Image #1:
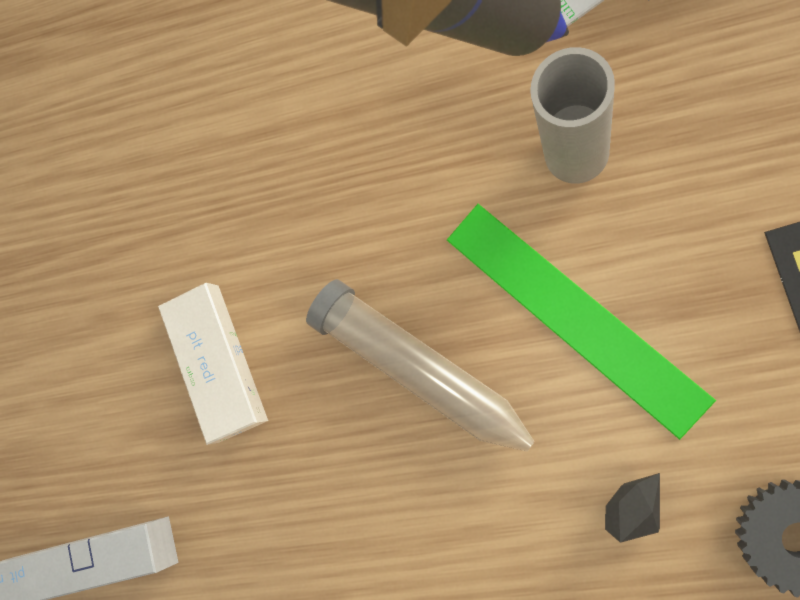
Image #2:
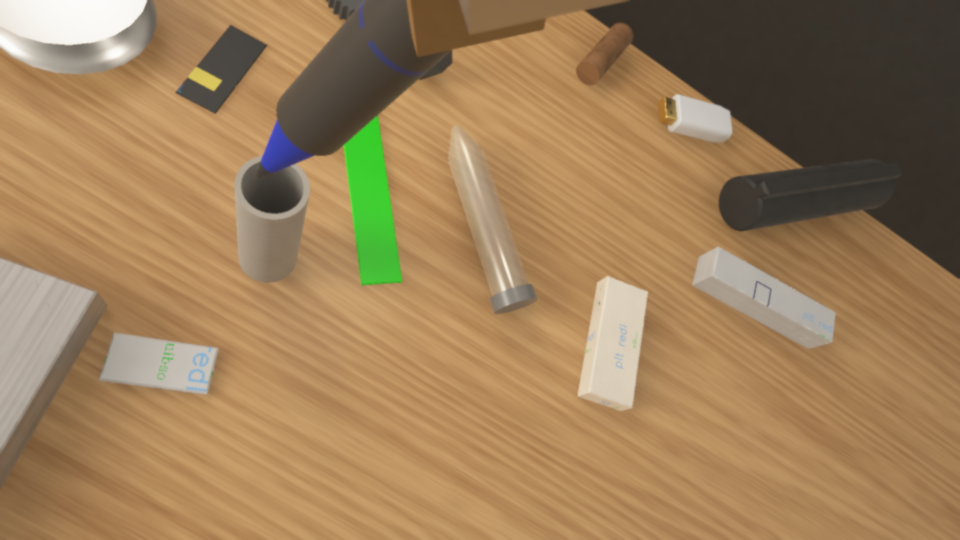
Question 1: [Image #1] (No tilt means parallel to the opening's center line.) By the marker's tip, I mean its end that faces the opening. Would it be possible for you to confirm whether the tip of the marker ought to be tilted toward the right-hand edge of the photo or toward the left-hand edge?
It ought to be tilted toward the left-hand edge.

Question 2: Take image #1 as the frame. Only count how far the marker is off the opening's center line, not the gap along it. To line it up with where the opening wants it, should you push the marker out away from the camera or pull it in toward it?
Pull in

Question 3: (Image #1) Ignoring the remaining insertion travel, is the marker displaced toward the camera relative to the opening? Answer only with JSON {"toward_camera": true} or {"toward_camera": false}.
{"toward_camera": false}

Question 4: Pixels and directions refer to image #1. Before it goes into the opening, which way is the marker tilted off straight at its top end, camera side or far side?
Camera side
